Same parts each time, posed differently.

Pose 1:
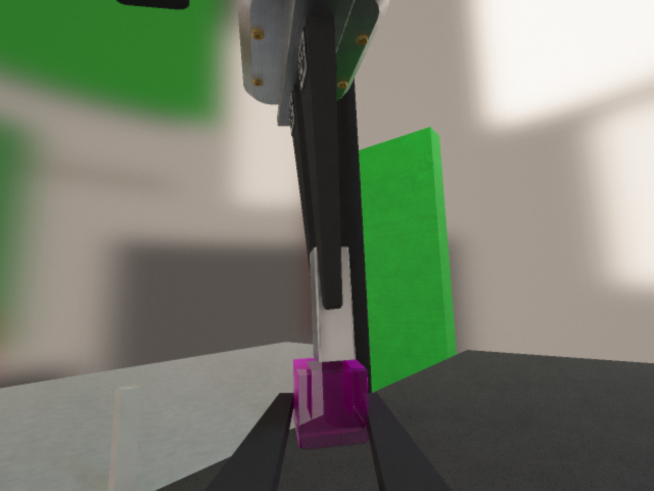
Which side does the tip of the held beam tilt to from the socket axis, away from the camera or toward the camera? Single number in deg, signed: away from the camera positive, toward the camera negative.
-7
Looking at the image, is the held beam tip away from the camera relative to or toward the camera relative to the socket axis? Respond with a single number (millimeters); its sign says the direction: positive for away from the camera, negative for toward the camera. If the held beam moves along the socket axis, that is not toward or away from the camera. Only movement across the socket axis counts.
-6.1
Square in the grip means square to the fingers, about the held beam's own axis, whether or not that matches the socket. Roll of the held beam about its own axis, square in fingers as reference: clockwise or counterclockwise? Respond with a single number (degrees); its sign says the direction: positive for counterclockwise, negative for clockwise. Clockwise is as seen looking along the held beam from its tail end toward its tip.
0
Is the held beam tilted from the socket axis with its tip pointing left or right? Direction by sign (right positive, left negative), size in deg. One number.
2
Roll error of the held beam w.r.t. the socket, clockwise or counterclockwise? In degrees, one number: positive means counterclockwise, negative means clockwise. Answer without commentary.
1
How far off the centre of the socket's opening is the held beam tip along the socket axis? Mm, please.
3.7 mm

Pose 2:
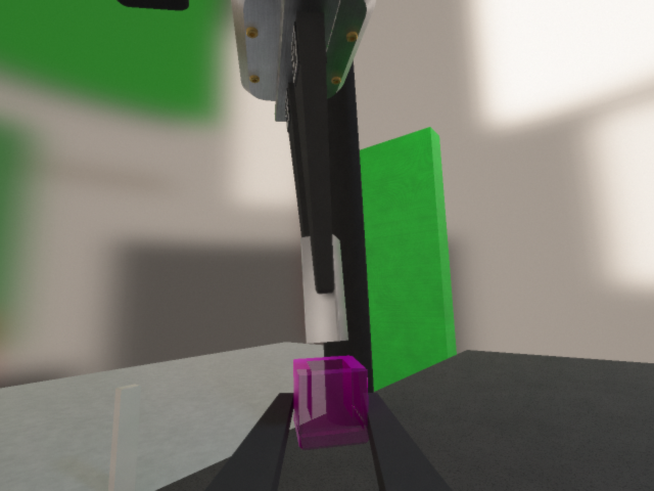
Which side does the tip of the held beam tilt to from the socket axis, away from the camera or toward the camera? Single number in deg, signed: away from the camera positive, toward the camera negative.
-10
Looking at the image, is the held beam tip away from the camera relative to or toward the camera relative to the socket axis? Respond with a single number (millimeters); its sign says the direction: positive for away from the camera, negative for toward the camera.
-1.7
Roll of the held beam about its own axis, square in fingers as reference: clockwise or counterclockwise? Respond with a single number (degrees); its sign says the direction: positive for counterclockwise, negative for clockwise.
-27
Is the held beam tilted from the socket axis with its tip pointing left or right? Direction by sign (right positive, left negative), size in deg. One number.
3
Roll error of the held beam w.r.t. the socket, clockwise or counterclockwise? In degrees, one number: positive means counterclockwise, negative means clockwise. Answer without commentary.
-27
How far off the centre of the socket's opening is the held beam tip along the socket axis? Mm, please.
9.9 mm

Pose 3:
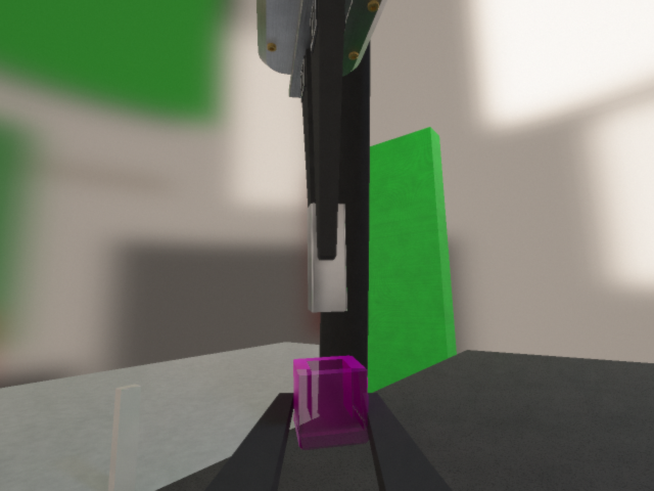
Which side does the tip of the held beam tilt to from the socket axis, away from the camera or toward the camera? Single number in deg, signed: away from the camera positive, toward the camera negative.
0
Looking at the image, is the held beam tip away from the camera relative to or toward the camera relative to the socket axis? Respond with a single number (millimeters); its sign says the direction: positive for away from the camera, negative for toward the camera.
0.0
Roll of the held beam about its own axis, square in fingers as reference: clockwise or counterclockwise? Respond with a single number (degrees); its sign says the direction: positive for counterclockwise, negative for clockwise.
0
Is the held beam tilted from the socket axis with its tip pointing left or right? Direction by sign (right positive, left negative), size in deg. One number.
0
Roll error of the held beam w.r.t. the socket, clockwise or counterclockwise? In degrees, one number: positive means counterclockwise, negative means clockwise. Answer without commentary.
0
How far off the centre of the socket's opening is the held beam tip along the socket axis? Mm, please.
23.1 mm

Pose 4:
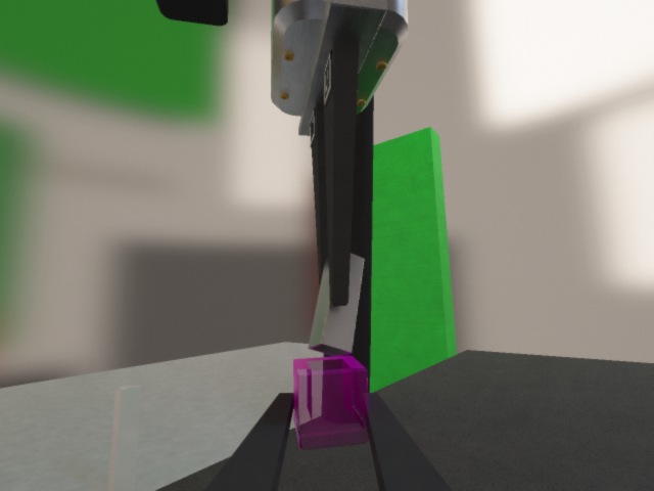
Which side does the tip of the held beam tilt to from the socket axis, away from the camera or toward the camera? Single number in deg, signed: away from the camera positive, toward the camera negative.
-25
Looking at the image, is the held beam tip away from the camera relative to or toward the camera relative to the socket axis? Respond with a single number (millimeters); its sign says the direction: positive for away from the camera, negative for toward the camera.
1.5
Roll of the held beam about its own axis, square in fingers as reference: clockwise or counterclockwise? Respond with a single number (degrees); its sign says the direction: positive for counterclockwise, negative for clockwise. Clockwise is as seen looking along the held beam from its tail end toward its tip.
11
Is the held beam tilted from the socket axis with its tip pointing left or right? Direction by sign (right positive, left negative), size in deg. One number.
-11
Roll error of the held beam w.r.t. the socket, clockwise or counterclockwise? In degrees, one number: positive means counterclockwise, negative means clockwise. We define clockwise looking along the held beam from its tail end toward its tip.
14
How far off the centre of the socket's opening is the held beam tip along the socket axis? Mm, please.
5.5 mm

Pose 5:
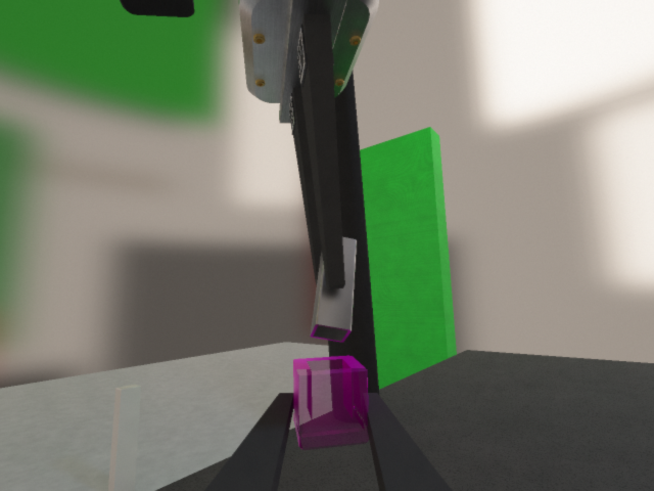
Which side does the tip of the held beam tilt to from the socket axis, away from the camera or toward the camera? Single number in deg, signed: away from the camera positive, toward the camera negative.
-31
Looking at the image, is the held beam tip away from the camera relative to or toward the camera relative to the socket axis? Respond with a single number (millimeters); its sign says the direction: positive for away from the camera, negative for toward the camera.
-5.4
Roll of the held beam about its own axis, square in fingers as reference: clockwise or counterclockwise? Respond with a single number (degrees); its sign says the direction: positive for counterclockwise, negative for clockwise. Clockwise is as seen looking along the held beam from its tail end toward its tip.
-3
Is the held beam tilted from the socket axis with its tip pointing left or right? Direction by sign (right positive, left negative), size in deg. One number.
-6
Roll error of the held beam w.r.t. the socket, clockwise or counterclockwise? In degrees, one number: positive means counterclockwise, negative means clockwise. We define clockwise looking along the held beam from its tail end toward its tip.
0
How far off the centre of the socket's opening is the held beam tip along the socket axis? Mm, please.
13.8 mm

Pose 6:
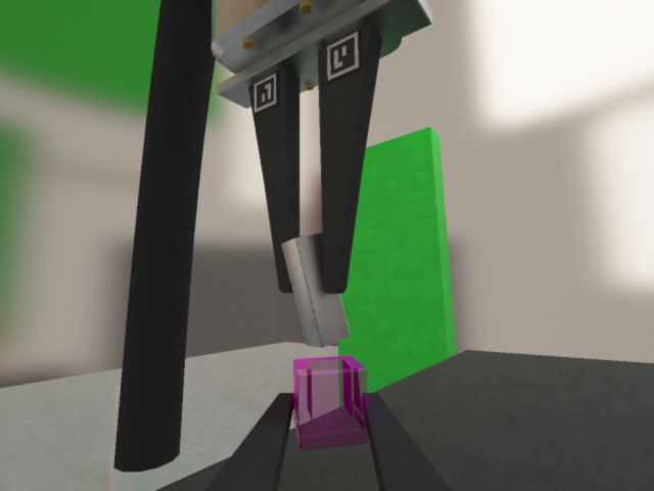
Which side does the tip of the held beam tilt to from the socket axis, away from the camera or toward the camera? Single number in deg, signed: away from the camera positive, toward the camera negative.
2
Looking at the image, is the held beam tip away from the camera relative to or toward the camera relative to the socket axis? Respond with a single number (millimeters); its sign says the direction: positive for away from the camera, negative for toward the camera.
-0.3
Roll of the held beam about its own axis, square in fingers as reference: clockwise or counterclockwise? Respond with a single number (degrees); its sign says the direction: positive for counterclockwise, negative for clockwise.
-21
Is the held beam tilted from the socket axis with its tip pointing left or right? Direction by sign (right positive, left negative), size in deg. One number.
13
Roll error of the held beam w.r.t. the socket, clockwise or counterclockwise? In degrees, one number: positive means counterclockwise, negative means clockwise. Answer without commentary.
22
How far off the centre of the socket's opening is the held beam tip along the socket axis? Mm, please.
10.1 mm

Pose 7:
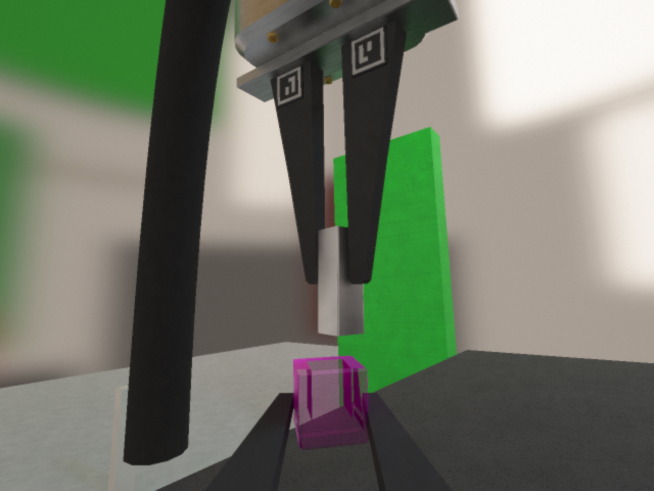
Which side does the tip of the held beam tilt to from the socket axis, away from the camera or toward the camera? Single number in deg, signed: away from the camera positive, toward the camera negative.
-2
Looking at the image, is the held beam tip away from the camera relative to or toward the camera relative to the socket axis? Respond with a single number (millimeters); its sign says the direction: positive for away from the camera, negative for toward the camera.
1.1
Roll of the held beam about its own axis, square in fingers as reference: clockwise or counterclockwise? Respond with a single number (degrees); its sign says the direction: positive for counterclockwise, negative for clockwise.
-19
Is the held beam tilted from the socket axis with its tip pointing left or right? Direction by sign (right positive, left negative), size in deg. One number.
-1
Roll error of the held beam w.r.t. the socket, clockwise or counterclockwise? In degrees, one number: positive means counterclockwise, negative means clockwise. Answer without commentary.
26
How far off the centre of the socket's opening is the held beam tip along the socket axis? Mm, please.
12.9 mm

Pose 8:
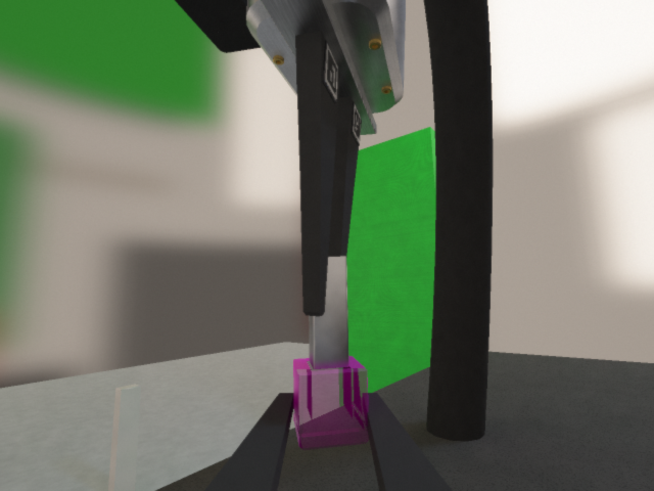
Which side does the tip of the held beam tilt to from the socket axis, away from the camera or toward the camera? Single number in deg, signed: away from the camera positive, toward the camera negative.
0
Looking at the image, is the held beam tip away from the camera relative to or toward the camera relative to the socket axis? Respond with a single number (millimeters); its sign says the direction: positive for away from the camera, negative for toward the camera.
0.1
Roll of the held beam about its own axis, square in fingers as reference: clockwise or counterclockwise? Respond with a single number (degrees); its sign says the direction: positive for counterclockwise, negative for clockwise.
28
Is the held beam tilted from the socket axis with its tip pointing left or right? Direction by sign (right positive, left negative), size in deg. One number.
0
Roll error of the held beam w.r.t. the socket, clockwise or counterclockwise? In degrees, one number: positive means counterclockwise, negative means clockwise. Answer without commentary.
0
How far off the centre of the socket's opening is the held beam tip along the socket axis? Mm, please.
0.4 mm
